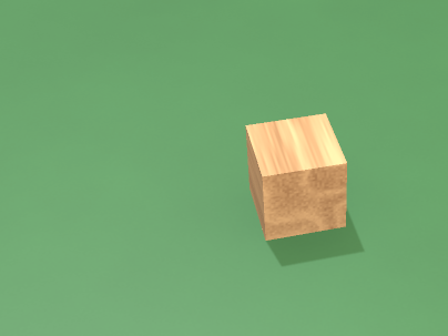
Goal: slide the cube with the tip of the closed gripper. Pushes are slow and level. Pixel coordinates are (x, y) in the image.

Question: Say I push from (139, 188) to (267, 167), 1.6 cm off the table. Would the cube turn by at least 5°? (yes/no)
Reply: no
